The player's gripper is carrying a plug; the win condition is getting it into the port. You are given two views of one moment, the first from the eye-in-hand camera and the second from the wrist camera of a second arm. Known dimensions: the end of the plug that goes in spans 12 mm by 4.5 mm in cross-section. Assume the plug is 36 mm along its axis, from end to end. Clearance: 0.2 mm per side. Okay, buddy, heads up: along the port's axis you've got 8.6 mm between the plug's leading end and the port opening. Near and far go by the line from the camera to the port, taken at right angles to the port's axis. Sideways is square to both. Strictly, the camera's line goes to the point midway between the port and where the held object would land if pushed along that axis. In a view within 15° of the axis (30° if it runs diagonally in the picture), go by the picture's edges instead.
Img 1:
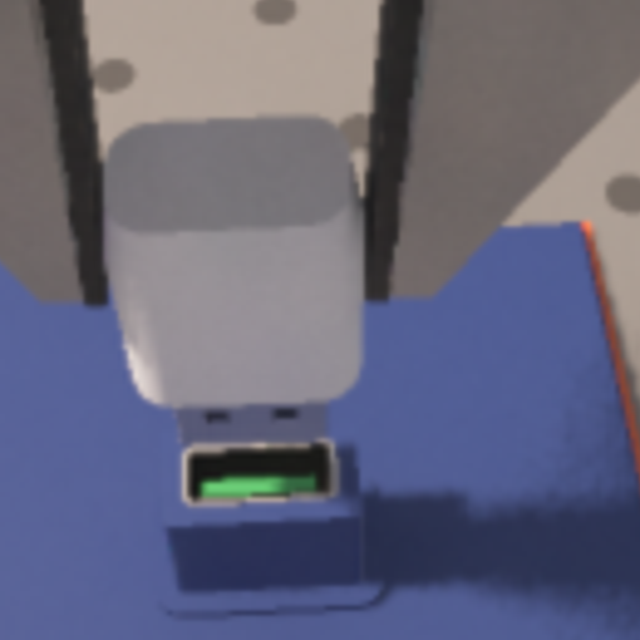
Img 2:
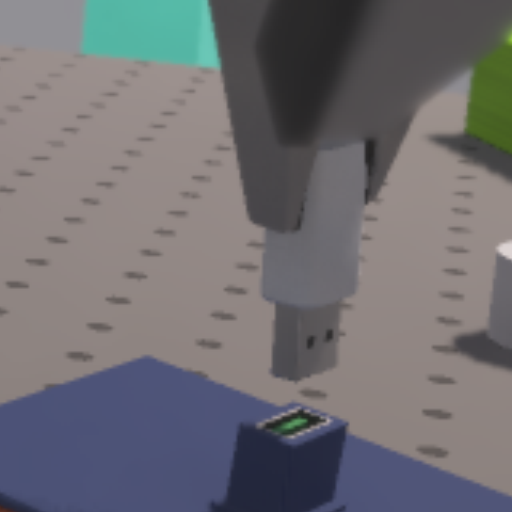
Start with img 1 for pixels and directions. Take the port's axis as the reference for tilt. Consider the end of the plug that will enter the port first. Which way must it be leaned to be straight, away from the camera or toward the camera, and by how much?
Toward the camera, 7°

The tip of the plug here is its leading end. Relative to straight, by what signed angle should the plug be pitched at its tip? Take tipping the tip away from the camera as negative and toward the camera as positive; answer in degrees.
+7°

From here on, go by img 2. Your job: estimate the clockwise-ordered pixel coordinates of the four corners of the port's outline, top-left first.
[258, 426], [300, 409], [329, 420], [288, 437]

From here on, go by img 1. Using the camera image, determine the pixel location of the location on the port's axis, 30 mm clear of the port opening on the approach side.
[237, 260]

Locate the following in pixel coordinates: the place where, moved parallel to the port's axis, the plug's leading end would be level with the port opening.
[259, 472]

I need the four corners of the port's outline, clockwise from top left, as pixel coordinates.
[187, 451], [329, 443], [333, 493], [188, 501]

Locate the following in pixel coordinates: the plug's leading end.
[254, 420]

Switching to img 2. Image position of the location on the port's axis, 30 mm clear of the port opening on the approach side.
[329, 239]

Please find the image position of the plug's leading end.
[303, 371]

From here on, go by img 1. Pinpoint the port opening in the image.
[259, 472]

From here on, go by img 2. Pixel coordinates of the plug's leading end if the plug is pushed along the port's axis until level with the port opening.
[294, 423]

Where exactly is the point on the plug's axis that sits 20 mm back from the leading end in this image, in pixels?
[312, 244]

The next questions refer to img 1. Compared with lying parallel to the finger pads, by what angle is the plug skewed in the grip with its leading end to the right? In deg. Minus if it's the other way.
3

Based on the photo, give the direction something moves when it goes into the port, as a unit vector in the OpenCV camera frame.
[0.08, 0.61, 0.79]

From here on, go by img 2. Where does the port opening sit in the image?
[294, 423]
